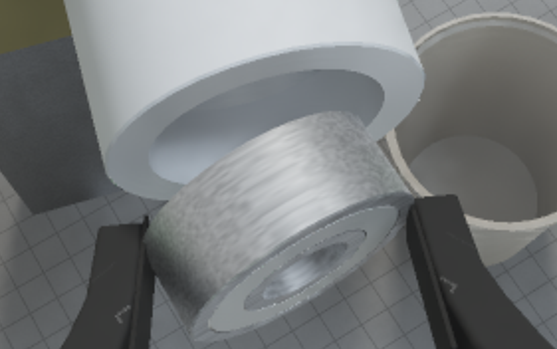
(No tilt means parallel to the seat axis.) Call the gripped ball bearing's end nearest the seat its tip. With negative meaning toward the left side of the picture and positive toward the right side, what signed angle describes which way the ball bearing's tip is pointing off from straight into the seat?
-14°
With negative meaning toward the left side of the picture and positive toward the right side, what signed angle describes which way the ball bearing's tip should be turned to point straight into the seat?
+14°
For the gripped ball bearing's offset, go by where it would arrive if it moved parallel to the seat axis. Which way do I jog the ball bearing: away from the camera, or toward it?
away
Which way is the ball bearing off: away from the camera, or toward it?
toward
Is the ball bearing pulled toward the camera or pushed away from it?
pulled
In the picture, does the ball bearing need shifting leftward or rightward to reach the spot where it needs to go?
It needs shifting rightward.
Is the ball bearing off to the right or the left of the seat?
It's off to the left.
